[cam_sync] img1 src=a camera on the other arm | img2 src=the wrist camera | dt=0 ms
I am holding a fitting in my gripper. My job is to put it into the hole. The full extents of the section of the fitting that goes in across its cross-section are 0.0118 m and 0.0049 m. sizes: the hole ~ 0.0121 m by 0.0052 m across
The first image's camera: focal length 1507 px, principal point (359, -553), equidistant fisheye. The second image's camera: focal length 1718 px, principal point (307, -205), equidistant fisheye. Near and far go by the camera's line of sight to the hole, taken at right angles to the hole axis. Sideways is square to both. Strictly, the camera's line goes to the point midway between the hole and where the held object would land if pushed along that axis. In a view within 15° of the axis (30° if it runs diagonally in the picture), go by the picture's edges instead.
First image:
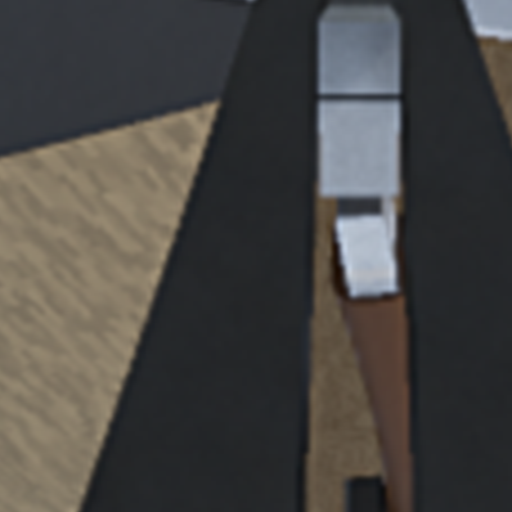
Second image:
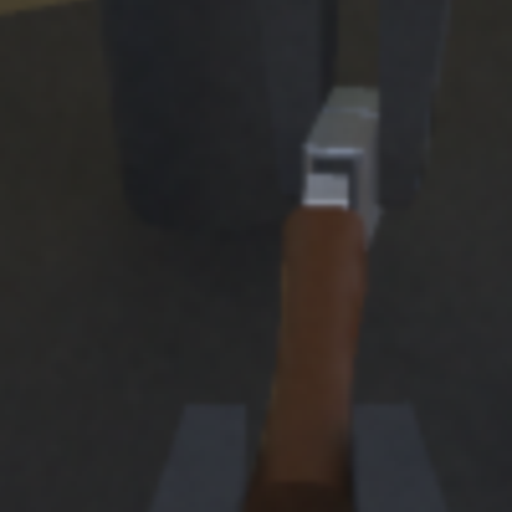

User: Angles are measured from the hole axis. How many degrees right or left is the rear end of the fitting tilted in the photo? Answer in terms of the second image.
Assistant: 7° right.
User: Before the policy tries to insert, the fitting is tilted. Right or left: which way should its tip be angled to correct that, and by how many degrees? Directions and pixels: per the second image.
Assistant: Right, 7 degrees
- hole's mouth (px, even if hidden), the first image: (359, 151)
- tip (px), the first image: (359, 180)
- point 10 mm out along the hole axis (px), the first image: (359, 217)
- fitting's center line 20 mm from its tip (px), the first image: (382, 301)
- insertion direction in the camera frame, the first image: [0.00, -0.97, -0.26]
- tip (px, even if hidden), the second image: (328, 218)
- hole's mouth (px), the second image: (334, 204)
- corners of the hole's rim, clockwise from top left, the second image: (313, 157), (355, 160), (354, 250), (313, 246)
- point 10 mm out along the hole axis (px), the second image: (320, 236)
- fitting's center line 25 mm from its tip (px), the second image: (319, 312)
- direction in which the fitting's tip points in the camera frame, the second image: [0.05, -0.18, 0.98]
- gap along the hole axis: 4.4 mm
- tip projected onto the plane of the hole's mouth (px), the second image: (334, 204)
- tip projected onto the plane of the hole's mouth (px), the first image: (359, 151)
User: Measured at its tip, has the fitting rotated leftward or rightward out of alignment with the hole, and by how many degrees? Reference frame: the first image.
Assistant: Leftward, 8°
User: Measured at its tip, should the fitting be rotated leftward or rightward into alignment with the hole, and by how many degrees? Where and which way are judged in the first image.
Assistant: Rightward, 8°
